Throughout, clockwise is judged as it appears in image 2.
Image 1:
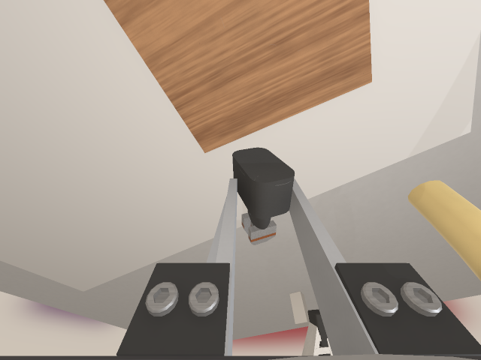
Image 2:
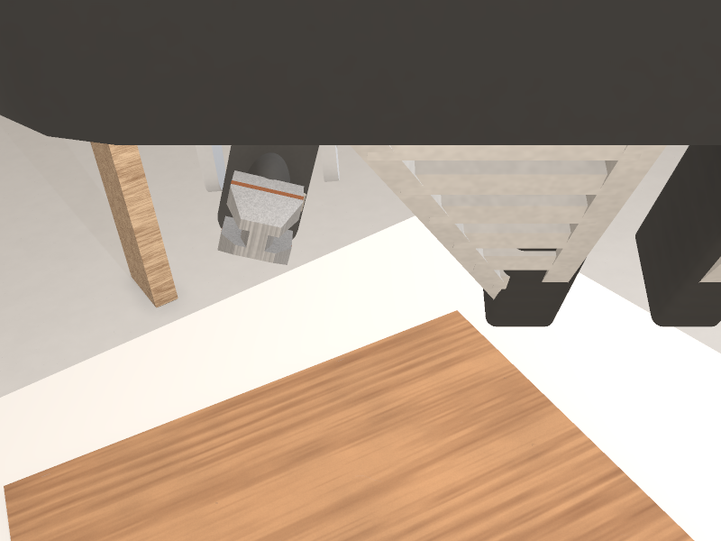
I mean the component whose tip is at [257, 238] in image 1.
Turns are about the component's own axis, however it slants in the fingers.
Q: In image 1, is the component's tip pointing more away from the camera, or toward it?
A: Away
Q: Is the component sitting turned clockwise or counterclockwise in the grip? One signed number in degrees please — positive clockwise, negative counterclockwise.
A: 20
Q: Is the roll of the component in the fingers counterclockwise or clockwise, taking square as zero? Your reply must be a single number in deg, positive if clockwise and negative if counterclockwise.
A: 20
